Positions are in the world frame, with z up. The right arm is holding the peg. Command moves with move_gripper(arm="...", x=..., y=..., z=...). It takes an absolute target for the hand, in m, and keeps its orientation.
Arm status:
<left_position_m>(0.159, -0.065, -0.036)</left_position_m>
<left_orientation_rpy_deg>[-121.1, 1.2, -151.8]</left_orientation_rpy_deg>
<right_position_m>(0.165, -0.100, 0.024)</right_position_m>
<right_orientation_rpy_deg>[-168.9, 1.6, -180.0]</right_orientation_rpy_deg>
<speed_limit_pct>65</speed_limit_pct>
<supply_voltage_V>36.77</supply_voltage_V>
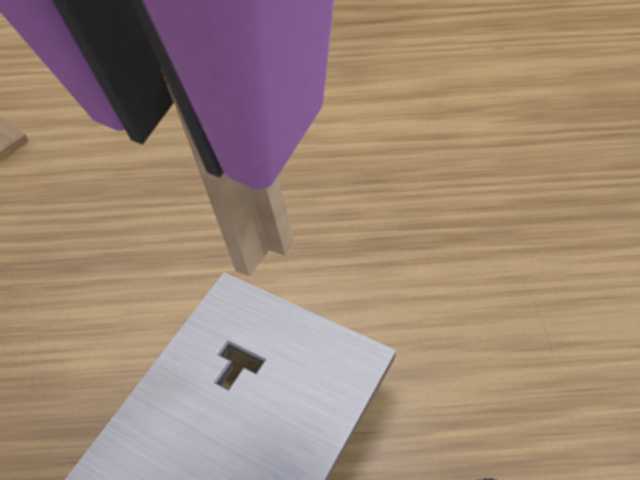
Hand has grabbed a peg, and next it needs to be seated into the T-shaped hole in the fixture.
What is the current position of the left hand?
(0.159, -0.065, -0.036)
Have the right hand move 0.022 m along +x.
move_gripper(arm="right", x=0.187, y=-0.100, z=0.024)
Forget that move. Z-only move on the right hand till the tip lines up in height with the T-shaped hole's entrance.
move_gripper(arm="right", x=0.165, y=-0.100, z=-0.018)
